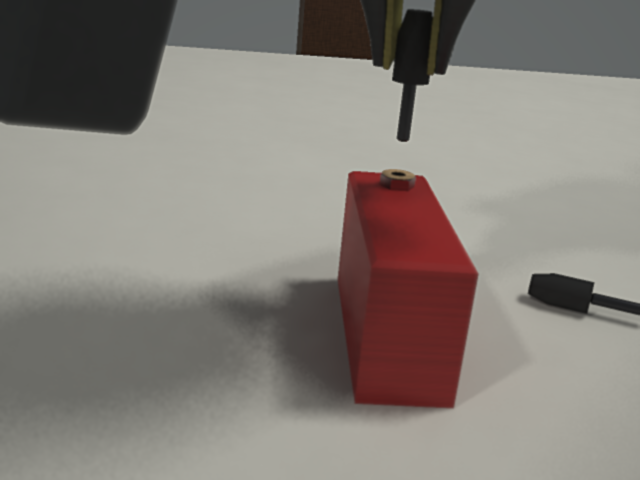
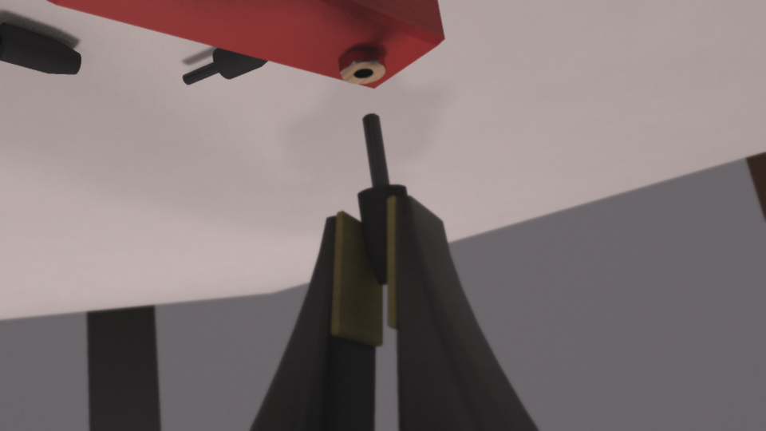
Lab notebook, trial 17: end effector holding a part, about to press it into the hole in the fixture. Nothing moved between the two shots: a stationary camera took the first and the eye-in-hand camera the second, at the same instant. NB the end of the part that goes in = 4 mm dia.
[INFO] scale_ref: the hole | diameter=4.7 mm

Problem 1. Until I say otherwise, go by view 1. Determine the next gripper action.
It's lined up and straight, so push it straight in.
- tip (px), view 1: x=402, y=140
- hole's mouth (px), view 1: x=398, y=174
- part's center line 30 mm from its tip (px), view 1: x=415, y=39
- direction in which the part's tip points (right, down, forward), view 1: [-0.08, 0.92, 0.38]
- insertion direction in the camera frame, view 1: [-0.08, 0.92, 0.38]
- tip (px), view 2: x=370, y=115
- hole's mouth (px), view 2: x=363, y=73
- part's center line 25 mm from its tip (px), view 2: x=386, y=222
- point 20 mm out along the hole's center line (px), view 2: x=375, y=154
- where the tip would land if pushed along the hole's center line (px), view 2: x=364, y=73
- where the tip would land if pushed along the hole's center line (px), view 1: x=398, y=174

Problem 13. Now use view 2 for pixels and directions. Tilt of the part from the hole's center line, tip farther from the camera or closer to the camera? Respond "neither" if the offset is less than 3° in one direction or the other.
neither
